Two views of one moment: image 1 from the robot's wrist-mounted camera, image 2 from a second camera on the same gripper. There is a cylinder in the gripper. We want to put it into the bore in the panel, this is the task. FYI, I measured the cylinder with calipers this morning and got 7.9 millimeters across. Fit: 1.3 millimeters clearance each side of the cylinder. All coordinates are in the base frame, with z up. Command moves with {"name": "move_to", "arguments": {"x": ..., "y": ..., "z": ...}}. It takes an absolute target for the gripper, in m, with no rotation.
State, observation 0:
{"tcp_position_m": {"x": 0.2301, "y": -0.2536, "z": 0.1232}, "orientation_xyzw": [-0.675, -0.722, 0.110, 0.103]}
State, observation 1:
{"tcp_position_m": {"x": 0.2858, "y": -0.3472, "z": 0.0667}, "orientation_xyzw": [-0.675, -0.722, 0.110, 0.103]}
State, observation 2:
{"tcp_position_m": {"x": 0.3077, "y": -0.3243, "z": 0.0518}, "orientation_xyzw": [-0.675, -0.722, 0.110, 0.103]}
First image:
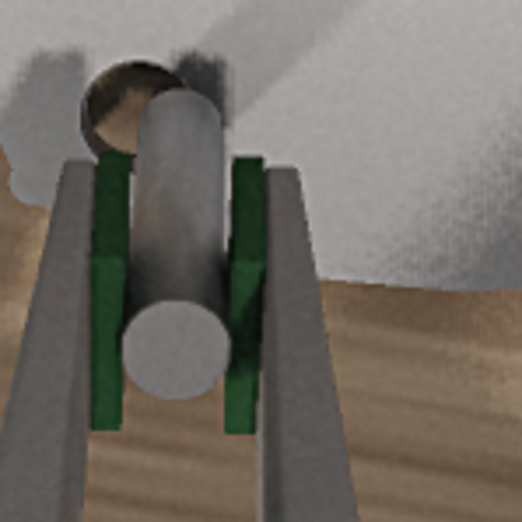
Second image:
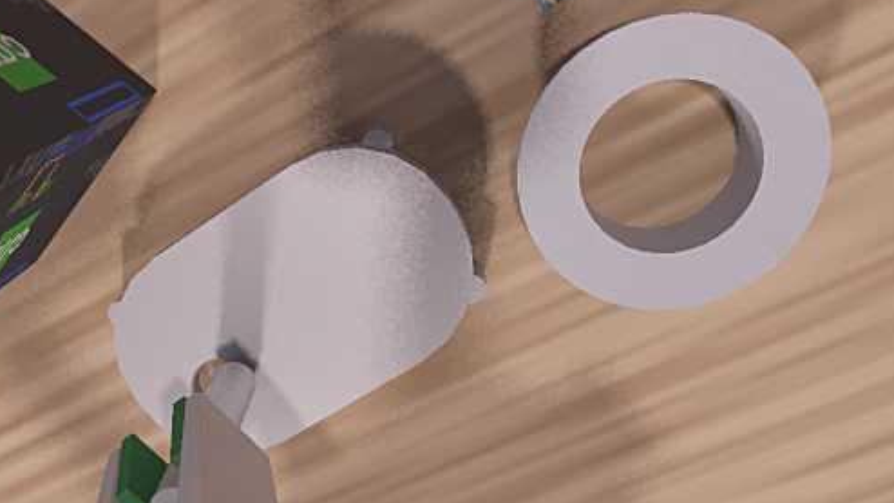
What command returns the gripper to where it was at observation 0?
{"name": "move_to", "arguments": {"x": 0.2301, "y": -0.2536, "z": 0.1232}}
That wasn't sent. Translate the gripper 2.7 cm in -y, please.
{"name": "move_to", "arguments": {"x": 0.3077, "y": -0.3513, "z": 0.0518}}
